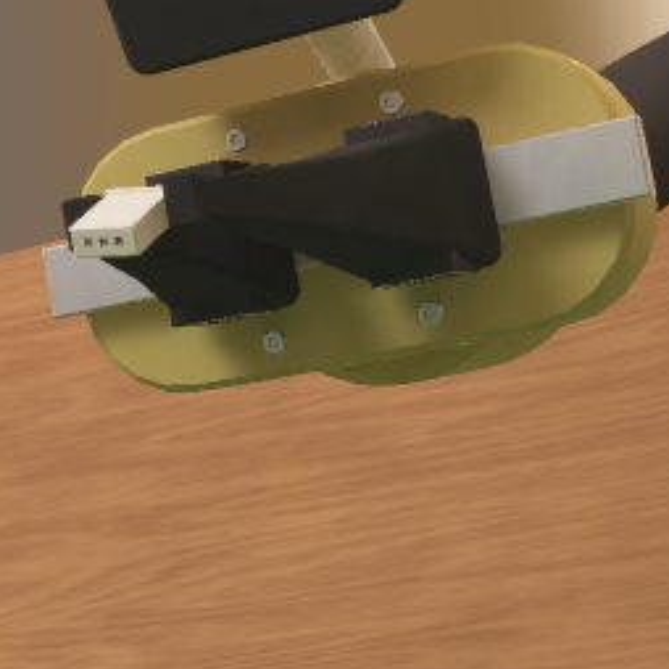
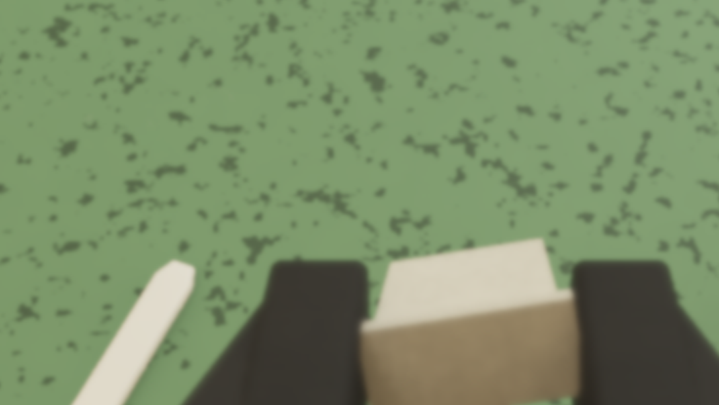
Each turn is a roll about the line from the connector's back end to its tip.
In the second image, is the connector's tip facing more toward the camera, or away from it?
away
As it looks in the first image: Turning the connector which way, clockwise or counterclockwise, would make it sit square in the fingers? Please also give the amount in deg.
counterclockwise, 9°
